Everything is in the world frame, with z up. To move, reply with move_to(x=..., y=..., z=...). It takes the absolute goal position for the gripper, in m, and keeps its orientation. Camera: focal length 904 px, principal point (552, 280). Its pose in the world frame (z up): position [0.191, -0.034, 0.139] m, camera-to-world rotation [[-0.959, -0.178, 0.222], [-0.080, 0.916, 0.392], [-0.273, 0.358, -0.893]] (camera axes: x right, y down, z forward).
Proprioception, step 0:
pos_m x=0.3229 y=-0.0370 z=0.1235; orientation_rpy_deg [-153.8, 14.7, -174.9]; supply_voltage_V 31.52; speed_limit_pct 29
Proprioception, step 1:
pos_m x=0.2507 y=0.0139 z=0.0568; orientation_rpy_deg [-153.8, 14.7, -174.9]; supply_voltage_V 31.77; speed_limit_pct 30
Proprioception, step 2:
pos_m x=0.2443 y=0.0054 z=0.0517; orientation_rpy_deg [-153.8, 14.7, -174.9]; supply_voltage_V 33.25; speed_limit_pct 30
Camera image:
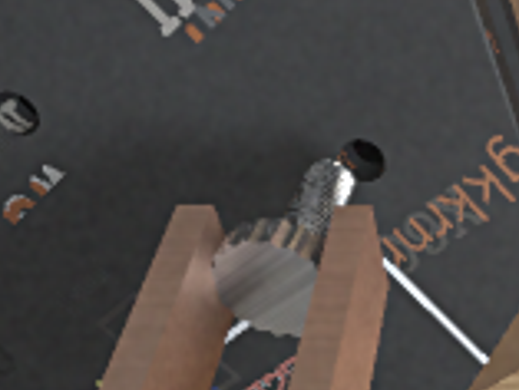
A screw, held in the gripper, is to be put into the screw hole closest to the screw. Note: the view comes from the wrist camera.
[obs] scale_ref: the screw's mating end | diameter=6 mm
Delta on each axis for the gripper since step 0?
x=-0.0786 y=0.0424 z=-0.0718
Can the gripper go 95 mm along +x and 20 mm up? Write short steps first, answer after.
Now at x=0.2443 y=0.0054 z=0.0517
Move by x=0.0950 y=0.0000 z=0.0200
x: 0.2443 + 0.0950 = 0.3393
y: 0.0054 + 0.0000 = 0.0054
z: 0.0517 + 0.0200 = 0.0717
Answer: move_to(x=0.3393, y=0.0054, z=0.0717)
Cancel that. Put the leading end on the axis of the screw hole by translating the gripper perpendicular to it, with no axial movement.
move_to(x=0.2424, y=0.0062, z=0.0512)
